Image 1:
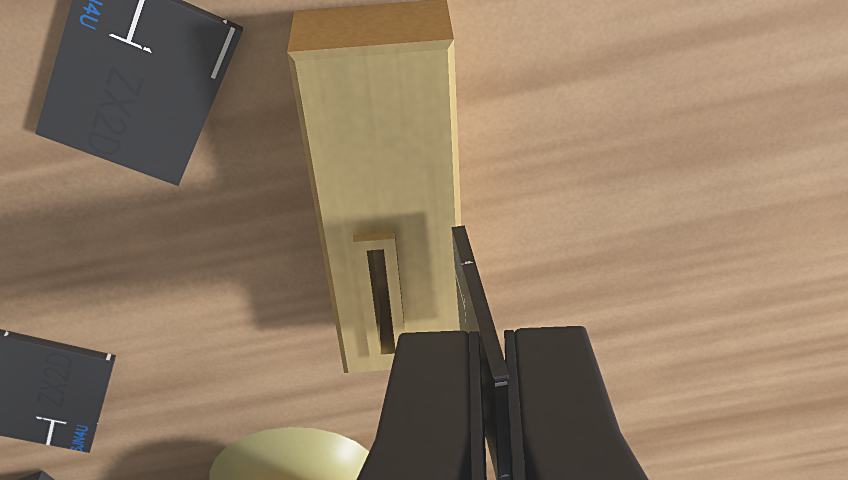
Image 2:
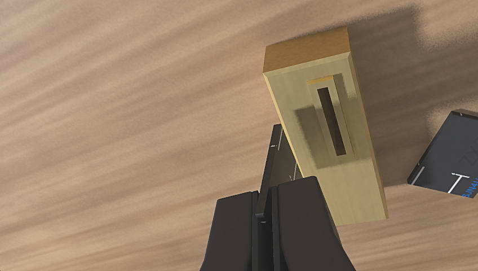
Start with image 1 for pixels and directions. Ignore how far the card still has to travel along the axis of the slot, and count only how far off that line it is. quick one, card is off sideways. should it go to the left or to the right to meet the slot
to the left
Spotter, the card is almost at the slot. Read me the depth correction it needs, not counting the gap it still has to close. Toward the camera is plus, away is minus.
-6 mm
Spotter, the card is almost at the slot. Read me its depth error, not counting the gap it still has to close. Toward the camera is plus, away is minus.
+6 mm
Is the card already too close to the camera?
Yes
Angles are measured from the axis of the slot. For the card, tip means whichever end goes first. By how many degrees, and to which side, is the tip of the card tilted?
5° to the left
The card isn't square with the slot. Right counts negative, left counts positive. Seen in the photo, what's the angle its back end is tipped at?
-5°
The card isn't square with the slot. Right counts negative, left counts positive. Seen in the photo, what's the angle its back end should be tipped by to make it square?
5°
